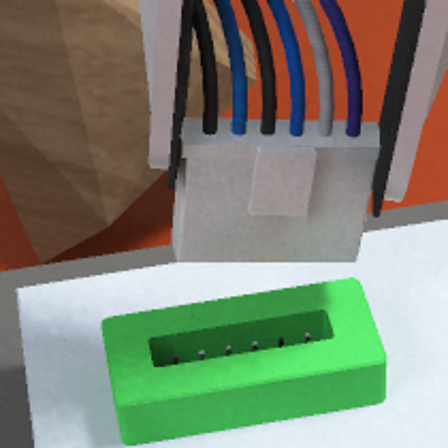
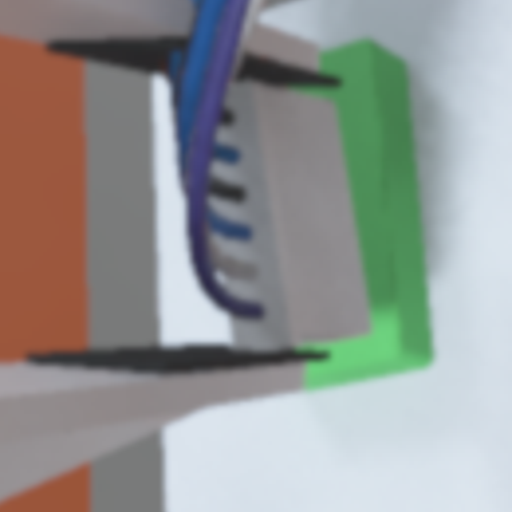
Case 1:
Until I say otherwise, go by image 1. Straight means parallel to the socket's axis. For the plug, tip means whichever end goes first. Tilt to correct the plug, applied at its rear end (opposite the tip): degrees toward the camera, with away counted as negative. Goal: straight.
4°

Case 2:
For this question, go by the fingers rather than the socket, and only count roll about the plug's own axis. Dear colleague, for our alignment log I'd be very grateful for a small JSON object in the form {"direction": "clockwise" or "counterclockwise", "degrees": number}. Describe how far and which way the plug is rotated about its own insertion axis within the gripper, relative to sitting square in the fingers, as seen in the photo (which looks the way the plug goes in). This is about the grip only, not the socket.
{"direction": "counterclockwise", "degrees": 13}

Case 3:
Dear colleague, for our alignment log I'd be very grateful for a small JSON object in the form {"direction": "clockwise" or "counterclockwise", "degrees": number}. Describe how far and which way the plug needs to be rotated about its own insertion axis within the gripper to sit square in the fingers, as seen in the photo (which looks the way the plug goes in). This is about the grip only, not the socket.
{"direction": "clockwise", "degrees": 13}

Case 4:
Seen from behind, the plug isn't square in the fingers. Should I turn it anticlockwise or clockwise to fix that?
clockwise

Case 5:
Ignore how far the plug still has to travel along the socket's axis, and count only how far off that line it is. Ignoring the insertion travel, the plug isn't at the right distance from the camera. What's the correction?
Bring it closer to the camera.

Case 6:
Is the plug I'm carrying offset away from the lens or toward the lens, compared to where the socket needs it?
It's offset away from the lens.

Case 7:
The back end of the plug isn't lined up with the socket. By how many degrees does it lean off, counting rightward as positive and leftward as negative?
+10°

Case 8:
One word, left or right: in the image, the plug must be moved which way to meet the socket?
left

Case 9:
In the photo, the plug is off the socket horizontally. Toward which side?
The right side

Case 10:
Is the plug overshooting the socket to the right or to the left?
right
